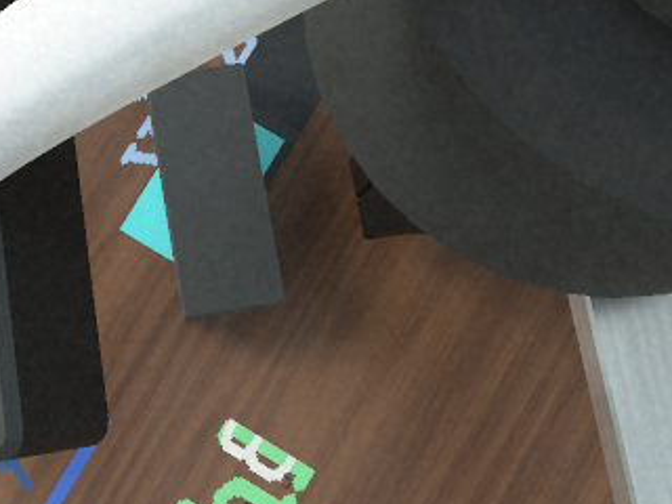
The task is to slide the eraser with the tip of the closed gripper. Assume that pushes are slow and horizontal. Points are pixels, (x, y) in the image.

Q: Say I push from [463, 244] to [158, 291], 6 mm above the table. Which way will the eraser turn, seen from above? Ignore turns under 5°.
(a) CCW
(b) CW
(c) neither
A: b
